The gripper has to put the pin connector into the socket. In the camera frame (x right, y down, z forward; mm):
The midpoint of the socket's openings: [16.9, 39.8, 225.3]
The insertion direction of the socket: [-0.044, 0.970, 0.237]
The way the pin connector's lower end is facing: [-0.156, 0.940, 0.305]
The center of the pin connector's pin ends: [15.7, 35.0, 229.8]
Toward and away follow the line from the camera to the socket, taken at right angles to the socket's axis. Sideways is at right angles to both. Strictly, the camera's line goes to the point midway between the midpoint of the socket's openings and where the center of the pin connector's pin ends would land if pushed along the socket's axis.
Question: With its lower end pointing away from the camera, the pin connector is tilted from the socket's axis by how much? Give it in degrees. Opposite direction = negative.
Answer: 4
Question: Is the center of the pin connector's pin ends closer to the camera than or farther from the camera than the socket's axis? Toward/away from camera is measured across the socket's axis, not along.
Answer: farther
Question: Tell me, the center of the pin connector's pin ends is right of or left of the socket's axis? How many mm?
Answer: 1.8 mm left
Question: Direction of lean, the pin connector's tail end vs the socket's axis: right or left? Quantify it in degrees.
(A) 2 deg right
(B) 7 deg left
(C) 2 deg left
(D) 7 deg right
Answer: D
